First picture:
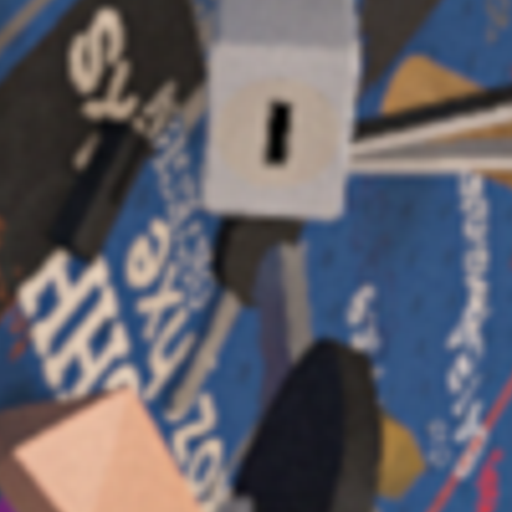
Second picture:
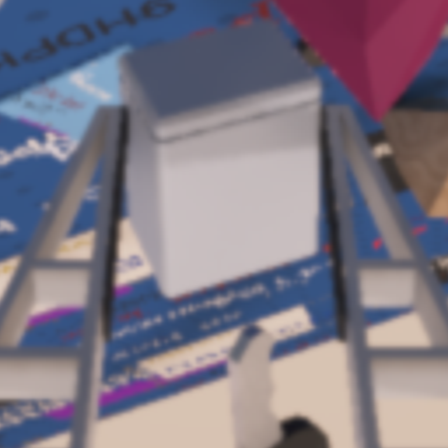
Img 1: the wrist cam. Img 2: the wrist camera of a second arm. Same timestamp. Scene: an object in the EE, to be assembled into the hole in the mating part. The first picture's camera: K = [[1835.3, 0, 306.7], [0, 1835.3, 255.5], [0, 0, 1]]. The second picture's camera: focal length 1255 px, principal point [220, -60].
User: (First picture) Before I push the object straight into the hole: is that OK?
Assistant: No. Swing the object's tail end 2° left, pivoting on its tip. Roll it 19° counterclockwise, as seen from its tail end. Move the object 4 mm toward the camera. Then slide it straight in.
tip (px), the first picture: [274, 261]
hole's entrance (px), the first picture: [278, 133]
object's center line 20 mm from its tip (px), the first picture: [283, 376]
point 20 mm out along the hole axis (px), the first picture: [278, 224]
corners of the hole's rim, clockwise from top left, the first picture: [269, 99], [293, 101], [287, 167], [263, 165]
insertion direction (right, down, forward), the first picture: [-0.02, -0.53, 0.85]
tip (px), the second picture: [252, 331]
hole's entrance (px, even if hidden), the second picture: [221, 237]
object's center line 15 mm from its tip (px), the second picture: [257, 402]
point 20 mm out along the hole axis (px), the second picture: [224, 339]
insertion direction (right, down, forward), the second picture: [-0.02, -0.86, -0.50]
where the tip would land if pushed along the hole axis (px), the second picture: [251, 228]
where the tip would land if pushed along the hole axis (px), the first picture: [274, 167]
